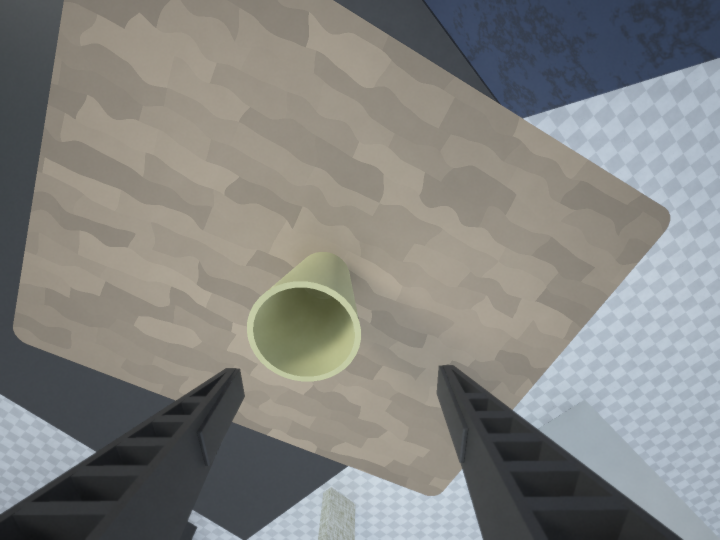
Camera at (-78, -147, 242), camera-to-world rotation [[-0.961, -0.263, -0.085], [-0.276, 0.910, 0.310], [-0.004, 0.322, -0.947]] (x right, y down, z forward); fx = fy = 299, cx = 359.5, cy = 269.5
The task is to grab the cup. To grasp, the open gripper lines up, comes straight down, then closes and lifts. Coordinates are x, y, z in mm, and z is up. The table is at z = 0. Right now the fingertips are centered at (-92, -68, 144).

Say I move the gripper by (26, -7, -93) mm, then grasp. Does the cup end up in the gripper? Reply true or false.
true

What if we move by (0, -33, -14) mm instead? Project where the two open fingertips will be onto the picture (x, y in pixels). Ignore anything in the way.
(268, 295) and (458, 291)

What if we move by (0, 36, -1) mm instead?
(231, 445) and (407, 443)

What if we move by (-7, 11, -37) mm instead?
(279, 355) and (426, 353)

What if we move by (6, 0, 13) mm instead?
(212, 404) and (431, 401)

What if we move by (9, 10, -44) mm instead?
(253, 338) and (395, 336)

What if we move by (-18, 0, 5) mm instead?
(283, 401) and (484, 399)

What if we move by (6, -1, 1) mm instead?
(228, 377) and (424, 374)
